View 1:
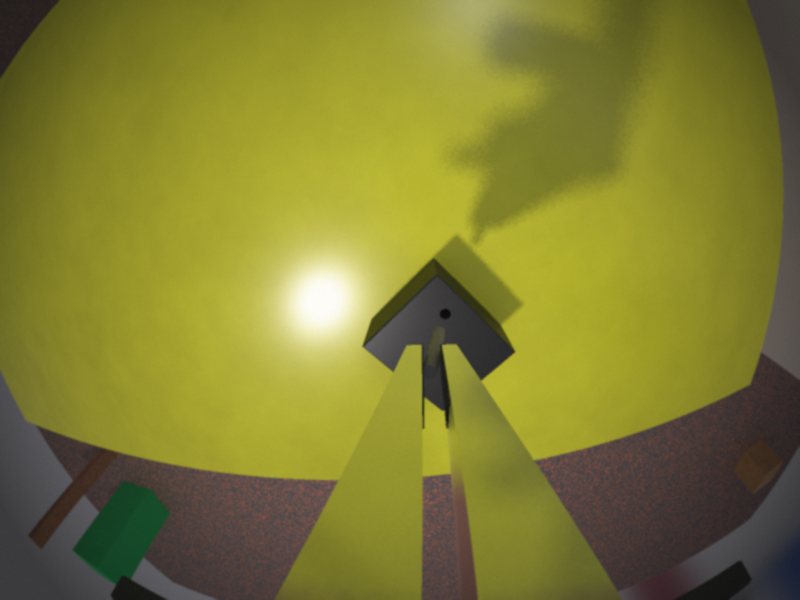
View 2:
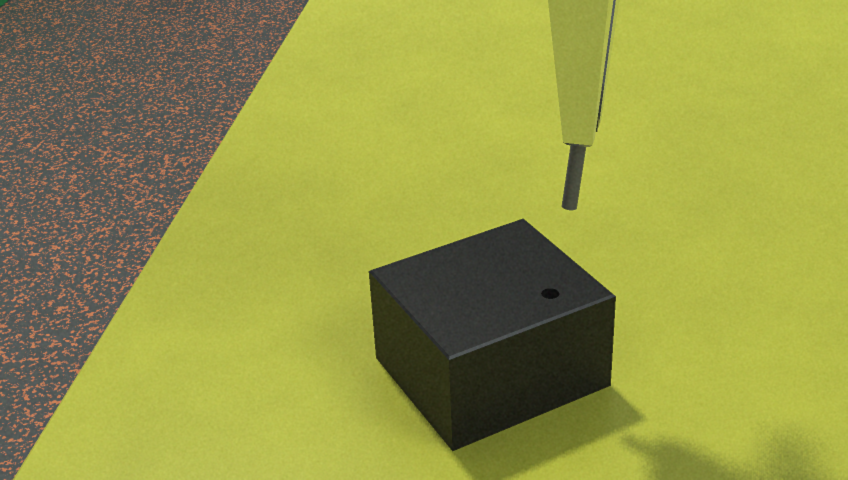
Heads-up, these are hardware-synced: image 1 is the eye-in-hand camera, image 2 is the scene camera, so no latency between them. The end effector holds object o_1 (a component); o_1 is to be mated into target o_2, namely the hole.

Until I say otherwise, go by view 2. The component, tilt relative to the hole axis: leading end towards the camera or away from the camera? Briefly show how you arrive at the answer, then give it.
If it were straight, the component would be seen about 58° from end-on
It's seen about 66° from end-on
Its tail end leans 66 - 58 = 8° away from the camera, so its leading end points towards the camera
So: Towards

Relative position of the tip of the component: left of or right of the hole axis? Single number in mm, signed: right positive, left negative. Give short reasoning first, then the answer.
Leading end at (569, 207), hole at (550, 293)
Gap along the axis ≈ 32.9 mm
Pushed straight in, it lands at (566, 286)
Its miss has a component of 16.4 px right
Scale that way ≈ 2.88 px/mm
Offset = 16.4 / 2.88 = 5.7 mm
So: 5.7

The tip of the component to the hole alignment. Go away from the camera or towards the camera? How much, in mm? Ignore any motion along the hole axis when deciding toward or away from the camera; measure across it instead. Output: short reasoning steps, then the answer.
View 2: leading end at (569, 207), hole at (550, 293)
View 1: leading end at (439, 332), hole at (445, 314)
Let g be the gap along the axis, d the offset away from view 2's camera, and s the offset to the right in view 2
s ≈ 5.7 mm
In view 2 it looks 29.2 mm out along the axis: 0.81 g + 0.59 d - 0.01 s = 29.2
In view 1 it looks -4.2 mm across the axis (right is positive): -1.0 d + 0.03 s = -4.2
Solving: g = 32.9 mm, d = 4.4 mm
So: Towards, 4.4 mm

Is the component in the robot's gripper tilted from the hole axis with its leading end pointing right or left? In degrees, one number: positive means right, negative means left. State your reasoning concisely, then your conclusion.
Leading end at (569, 207)
20 mm back along its center line: (577, 151)
If it were straight, that would be at (570, 154)
The difference has a component of 6.7 px right
At about 3.09 px/mm, that's 6.7 / 3.09 = 2.2 mm
Its tail end leans asin(2.2 / 20) = 6° that way, so its leading end points left
So: -6

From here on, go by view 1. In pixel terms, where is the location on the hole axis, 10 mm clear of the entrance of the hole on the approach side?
(446, 321)

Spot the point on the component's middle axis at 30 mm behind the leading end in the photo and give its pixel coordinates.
(432, 361)

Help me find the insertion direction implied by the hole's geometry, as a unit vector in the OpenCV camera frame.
[0.05, -0.33, 0.94]

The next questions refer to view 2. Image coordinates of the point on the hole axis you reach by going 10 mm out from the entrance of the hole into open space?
(550, 270)

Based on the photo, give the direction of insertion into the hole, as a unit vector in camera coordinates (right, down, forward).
[0.04, 0.83, 0.55]

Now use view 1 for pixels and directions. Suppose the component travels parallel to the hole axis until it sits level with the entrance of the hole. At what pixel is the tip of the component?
(435, 305)

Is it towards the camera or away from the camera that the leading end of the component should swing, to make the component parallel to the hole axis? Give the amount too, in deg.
Towards, 6°

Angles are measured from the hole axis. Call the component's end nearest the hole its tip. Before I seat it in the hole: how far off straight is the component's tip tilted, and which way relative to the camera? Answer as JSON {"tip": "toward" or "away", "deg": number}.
{"tip": "away", "deg": 6}
